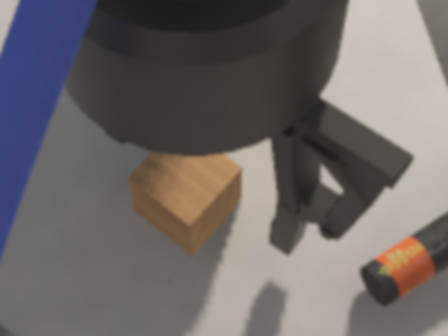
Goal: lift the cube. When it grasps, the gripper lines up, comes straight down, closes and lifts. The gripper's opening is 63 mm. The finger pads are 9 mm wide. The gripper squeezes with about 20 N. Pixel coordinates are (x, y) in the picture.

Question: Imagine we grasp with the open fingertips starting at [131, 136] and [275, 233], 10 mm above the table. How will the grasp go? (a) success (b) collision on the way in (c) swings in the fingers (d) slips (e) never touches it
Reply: a
